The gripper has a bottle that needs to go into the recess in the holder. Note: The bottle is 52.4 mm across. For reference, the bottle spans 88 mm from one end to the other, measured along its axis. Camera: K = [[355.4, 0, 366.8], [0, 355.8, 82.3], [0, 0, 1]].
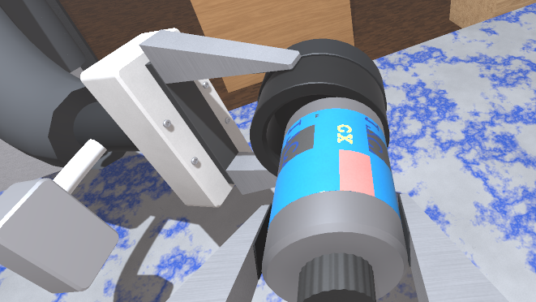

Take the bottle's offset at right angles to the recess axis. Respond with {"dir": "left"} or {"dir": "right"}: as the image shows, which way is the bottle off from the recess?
{"dir": "right"}
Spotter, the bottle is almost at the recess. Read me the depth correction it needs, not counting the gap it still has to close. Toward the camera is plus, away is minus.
-8 mm
